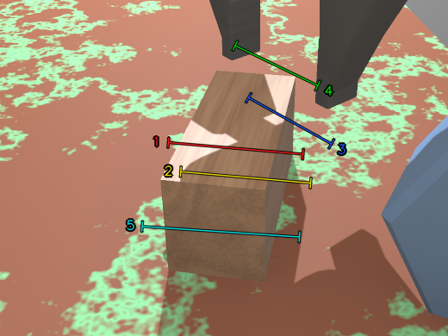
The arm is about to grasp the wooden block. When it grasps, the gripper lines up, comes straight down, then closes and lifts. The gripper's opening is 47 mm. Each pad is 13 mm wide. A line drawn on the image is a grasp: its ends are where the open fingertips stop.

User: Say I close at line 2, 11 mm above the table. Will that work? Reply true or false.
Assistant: true
